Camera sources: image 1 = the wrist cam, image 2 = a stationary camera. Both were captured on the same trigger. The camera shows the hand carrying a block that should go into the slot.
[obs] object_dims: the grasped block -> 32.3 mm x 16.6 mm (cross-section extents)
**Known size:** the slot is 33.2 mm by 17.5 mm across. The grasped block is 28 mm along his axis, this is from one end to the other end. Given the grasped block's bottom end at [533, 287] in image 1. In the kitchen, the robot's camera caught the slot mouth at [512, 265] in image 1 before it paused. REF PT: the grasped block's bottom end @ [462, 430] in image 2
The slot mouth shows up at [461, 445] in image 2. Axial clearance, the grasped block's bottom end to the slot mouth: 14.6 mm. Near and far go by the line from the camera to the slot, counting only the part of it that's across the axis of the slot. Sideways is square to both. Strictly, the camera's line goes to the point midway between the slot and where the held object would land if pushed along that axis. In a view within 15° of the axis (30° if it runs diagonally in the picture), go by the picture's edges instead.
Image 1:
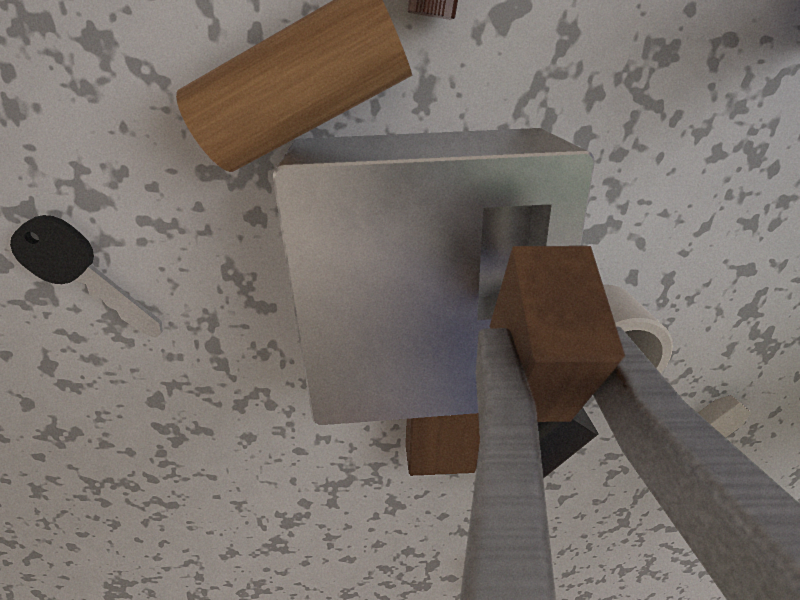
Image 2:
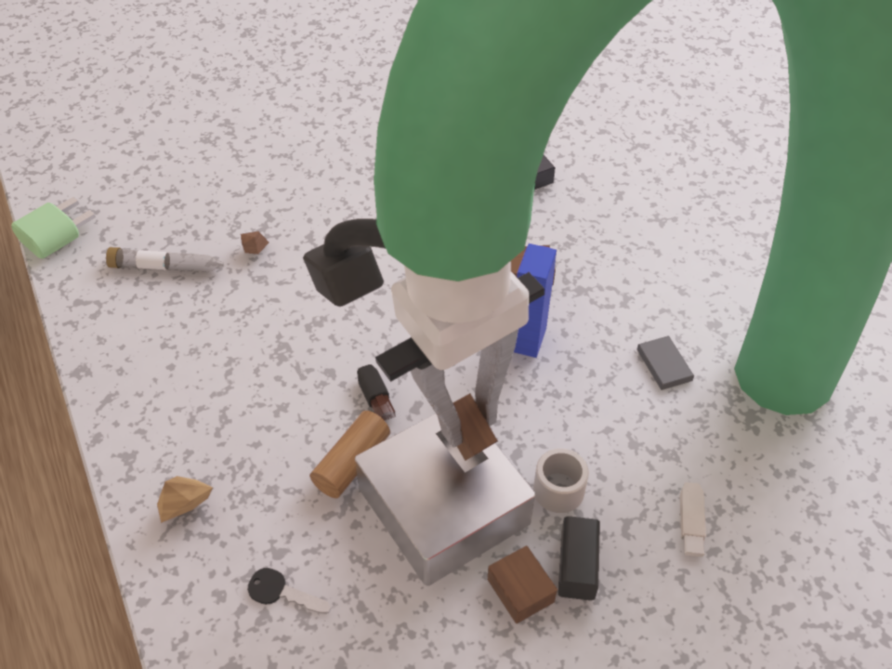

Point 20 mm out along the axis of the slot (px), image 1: [536, 302]
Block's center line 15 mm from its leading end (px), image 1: [545, 342]
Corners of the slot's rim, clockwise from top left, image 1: [483, 207], [551, 204], [537, 316], [477, 320]
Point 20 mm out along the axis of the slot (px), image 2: [462, 427]
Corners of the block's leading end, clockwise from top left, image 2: [439, 414], [460, 402], [486, 447], [465, 459]
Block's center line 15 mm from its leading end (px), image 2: [468, 427]
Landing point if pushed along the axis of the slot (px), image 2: [462, 444]
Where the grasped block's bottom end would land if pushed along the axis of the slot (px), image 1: [516, 262]
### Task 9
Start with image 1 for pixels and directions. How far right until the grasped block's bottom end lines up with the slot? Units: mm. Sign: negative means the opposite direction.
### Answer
-1
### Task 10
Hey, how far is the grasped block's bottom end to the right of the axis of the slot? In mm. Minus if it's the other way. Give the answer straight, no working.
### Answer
1
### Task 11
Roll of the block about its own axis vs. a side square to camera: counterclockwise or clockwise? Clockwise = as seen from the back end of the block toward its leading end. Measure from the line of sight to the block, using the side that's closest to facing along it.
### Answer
Clockwise
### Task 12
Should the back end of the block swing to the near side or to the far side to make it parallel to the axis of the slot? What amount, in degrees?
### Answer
19.8° to the near side
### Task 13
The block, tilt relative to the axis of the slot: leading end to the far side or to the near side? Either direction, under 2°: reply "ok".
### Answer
Near side
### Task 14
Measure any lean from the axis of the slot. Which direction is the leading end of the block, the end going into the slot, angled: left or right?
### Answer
right
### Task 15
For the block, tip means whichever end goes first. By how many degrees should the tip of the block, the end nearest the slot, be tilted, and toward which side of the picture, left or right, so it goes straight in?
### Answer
18.3° to the left
